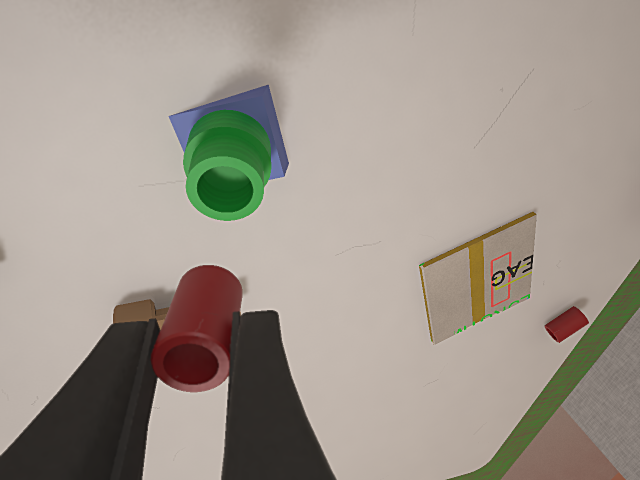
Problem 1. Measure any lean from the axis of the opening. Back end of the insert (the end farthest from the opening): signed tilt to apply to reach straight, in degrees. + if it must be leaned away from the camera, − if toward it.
12°
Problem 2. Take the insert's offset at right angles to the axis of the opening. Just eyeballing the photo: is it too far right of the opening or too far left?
It's too far left.
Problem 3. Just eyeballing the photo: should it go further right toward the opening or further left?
It should go further right.
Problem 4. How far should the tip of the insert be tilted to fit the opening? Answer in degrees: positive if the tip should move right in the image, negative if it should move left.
-5°
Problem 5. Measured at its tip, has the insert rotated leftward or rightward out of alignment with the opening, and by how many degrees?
Rightward, 5°
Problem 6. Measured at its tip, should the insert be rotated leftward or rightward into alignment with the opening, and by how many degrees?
Leftward, 5°
